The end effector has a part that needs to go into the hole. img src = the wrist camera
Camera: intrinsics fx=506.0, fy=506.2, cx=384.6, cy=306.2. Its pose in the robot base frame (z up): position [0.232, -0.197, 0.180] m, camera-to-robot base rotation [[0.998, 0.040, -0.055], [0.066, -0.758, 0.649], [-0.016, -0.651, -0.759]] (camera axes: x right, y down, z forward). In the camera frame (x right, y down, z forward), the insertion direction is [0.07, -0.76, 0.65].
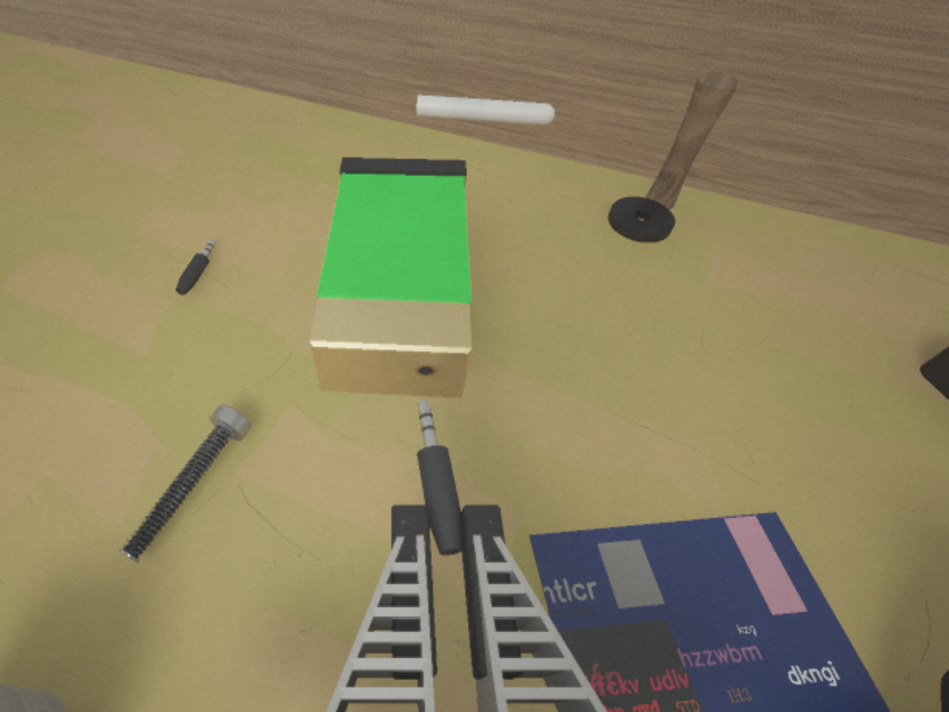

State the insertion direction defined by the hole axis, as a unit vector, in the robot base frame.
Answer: [0.00, 1.00, 0.00]
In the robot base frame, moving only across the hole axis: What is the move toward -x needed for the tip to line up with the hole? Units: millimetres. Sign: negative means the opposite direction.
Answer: -0.4
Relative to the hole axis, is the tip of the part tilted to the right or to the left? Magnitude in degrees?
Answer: left, 11°
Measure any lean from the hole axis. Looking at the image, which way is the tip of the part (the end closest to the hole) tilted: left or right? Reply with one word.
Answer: left
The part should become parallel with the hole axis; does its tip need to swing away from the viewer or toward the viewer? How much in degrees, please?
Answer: away, 1°
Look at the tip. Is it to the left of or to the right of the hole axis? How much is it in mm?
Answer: left, 0.6 mm
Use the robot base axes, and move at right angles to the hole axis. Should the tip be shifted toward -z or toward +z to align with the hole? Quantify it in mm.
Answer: +z, 5.2 mm
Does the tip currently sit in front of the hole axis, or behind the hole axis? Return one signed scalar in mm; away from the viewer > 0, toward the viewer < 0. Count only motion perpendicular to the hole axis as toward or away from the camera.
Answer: +5.1
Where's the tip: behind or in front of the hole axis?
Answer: behind
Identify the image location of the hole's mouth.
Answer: [425, 370]
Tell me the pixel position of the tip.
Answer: [423, 401]
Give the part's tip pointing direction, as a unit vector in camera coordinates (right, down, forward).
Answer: [-0.12, -0.76, 0.63]
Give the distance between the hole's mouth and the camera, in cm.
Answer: 13.5 cm
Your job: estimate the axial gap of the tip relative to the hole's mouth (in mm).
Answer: 6.3 mm
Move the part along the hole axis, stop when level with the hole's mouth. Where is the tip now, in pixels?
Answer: [423, 381]
